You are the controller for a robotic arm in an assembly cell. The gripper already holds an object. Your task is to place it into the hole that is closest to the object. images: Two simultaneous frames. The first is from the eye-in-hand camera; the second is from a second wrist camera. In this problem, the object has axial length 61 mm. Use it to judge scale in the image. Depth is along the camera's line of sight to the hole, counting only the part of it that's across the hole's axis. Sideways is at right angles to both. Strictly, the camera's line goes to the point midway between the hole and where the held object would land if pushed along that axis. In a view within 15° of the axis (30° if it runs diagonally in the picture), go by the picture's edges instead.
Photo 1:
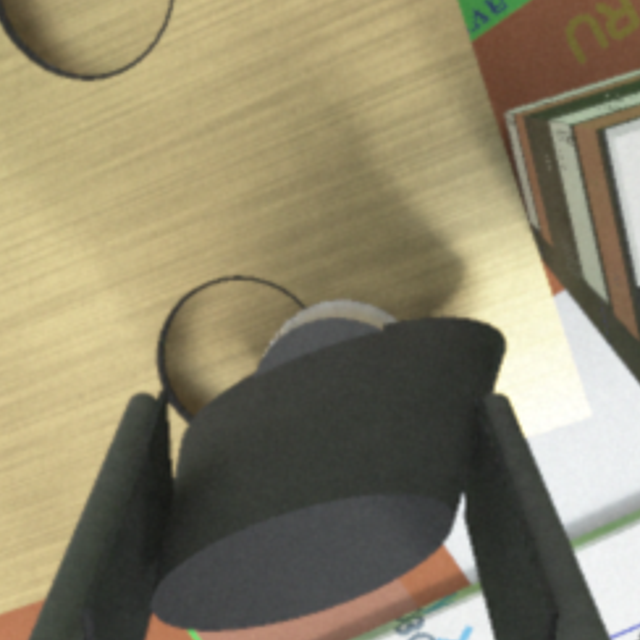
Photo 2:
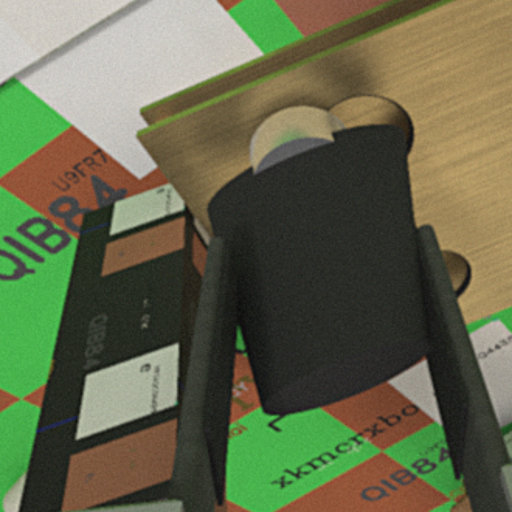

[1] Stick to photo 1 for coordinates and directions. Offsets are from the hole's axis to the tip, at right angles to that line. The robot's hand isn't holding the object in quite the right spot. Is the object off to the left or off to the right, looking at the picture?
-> It's off to the right.

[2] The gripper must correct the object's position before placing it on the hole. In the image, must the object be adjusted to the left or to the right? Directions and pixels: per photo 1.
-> To the left

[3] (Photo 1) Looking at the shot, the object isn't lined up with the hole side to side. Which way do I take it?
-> Left
